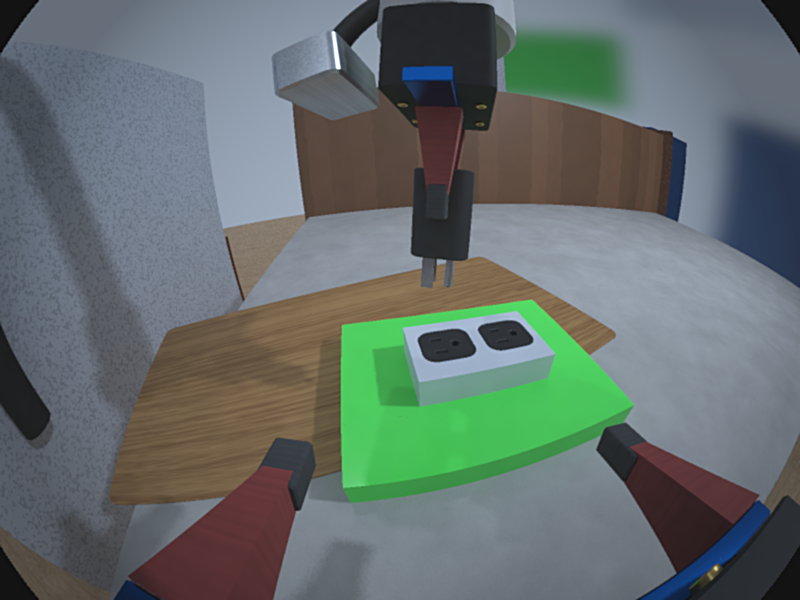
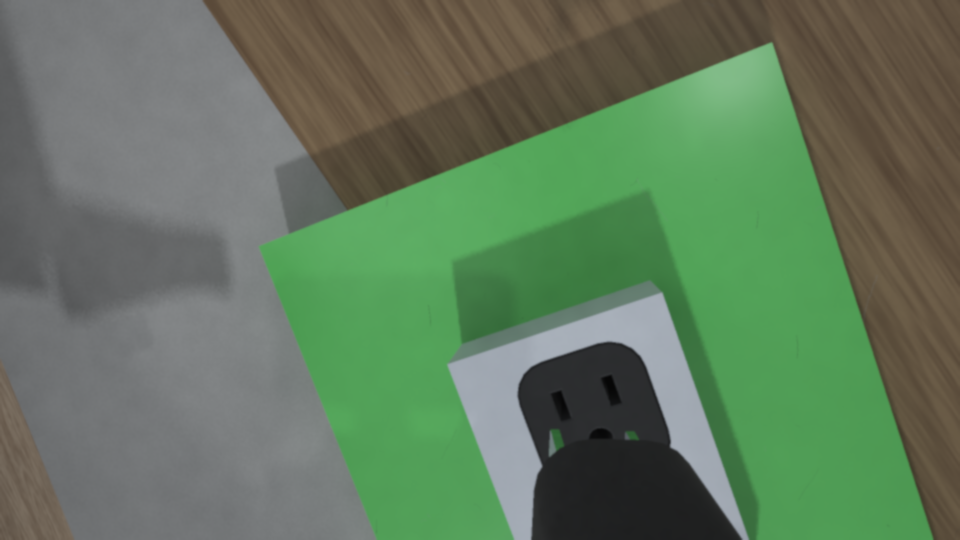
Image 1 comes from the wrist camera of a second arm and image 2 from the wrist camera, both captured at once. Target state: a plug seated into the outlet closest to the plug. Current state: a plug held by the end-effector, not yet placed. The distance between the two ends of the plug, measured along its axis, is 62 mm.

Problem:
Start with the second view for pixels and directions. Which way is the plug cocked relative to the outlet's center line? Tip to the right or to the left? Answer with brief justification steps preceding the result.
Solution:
Tip at (588, 474)
10 mm back along its center line: (600, 507)
If it were straight, that would be at (591, 503)
The difference has a component of 9.2 px to the right
At about 6.52 px/mm, that's 9.2 / 6.52 = 1.4 mm
Its rear end leans asin(1.4 / 10) = 8° that way, so its tip points to the left
Answer: Left
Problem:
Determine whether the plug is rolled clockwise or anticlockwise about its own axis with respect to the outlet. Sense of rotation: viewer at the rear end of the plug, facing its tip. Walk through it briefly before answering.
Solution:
Across its tip, its midline runs from (547, 473) to (629, 475)
Matched to the outlet, that would run from (549, 487) to (627, 460)
So it's rolled about 23° clockwise
Answer: Clockwise
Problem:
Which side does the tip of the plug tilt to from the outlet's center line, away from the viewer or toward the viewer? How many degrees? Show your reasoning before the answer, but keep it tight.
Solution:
If it were straight, the plug would be seen about 26° from end-on
It's seen about 31° from end-on
Its rear end leans 31 - 26 = 5° away from the viewer, so its tip points toward the viewer
Answer: Toward, 5°
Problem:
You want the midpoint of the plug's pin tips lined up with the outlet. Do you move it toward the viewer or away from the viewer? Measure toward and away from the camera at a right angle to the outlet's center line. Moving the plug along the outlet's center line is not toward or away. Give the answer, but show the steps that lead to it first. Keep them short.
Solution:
The second view: tip at (588, 474), outlet at (593, 418)
The first view: tip at (437, 285), outlet at (446, 344)
Let g be the gap along the axis, d the offset away from the second view's camera, and s the offset to the right in the second view
s ≈ -2.0 mm
In the second view it looks 9.3 mm out along the axis: 0.36 g + 0.93 d + 0.02 s = 9.3
In the first view it looks 32.2 mm out along the axis: 0.8 g + 0.04 d + 0.6 s = 32.2
Solving: g = 42.1 mm, d = -6.2 mm
Answer: Away
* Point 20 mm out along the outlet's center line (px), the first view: (447, 317)
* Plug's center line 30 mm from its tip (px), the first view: (441, 230)
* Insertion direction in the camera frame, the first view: [0.06, 0.88, 0.48]
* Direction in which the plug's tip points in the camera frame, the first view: [-0.04, 0.93, 0.36]
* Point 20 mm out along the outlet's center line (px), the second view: (597, 452)
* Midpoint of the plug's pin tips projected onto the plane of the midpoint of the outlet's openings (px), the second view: (582, 394)
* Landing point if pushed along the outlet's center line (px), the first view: (436, 346)
